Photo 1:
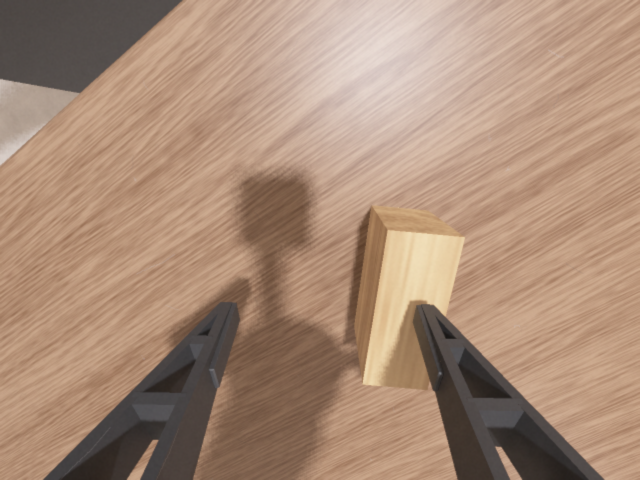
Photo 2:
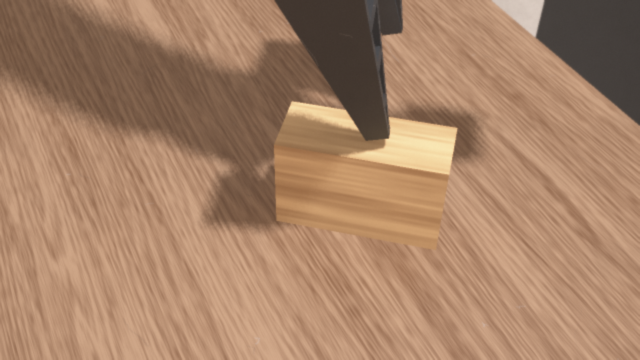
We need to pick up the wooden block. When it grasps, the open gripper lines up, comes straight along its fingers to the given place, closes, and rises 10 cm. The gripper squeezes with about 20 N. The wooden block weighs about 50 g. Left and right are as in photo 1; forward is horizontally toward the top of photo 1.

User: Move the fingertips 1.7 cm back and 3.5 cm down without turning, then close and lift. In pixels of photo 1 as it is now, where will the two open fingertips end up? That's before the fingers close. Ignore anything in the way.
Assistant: (260, 304) and (393, 306)

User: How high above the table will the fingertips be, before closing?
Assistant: 1.3 cm

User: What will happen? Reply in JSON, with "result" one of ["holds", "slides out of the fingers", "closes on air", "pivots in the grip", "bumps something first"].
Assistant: {"result": "bumps something first"}
